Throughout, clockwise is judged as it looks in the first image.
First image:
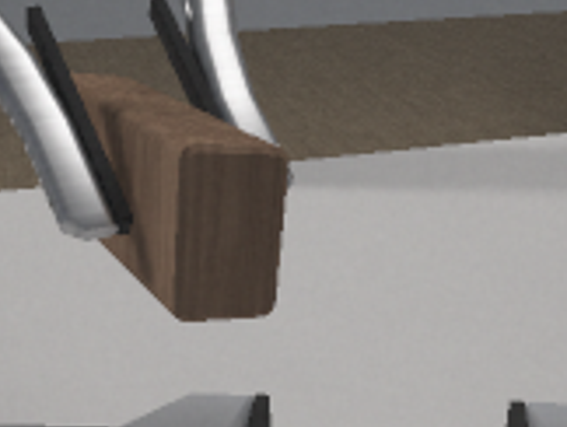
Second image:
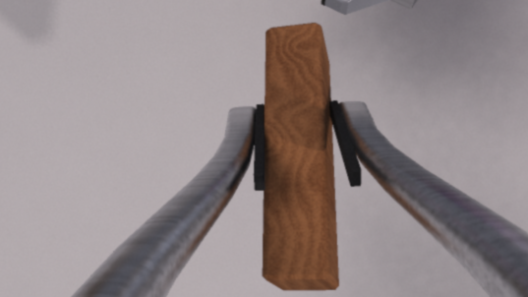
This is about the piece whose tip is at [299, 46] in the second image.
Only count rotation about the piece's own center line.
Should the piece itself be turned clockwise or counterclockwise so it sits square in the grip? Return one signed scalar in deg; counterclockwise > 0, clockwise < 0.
10
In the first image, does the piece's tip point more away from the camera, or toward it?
Toward
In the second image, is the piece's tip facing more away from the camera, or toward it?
Away
